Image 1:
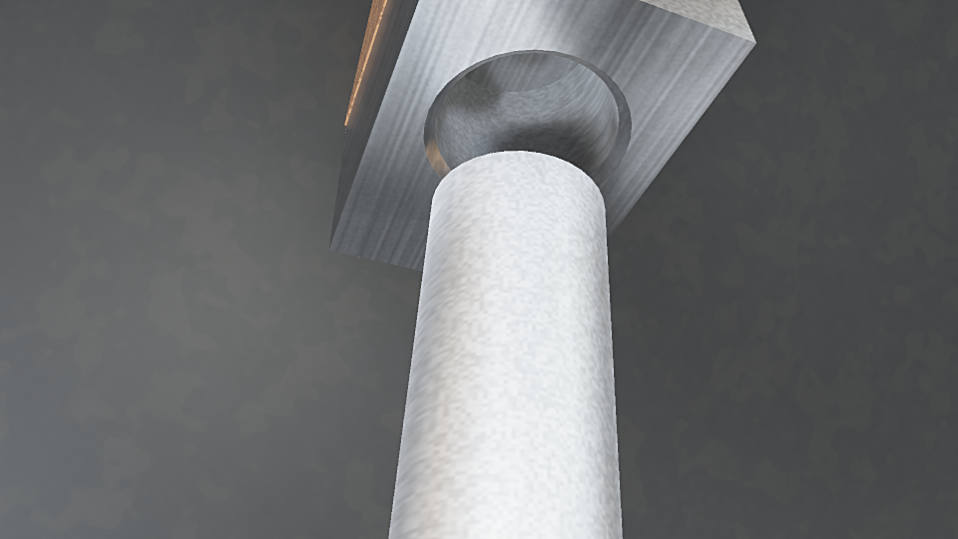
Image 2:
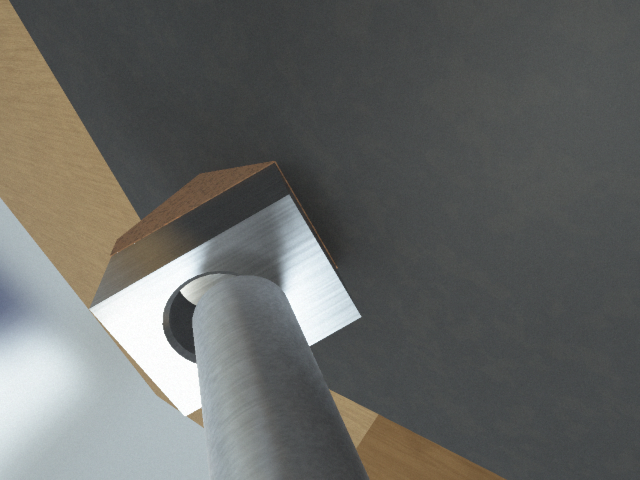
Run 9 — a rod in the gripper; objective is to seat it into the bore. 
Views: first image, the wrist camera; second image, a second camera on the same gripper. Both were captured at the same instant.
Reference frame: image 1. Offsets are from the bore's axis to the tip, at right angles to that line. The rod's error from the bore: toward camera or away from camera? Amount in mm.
Away from camera, 9 mm.

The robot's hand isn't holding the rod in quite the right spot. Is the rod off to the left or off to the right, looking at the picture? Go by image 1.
It's off to the left.

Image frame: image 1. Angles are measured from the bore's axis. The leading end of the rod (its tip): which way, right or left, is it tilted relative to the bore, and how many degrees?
Right, 5°

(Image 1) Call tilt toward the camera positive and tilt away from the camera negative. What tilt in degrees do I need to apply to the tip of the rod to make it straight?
-2°
